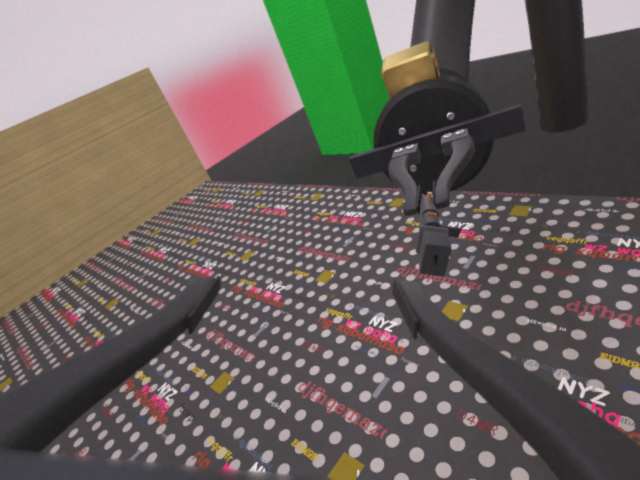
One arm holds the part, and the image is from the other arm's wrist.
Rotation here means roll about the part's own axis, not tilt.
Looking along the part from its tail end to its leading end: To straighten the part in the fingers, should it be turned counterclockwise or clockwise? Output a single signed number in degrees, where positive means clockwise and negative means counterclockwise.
26
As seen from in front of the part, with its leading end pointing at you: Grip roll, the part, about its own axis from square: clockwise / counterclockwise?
Clockwise
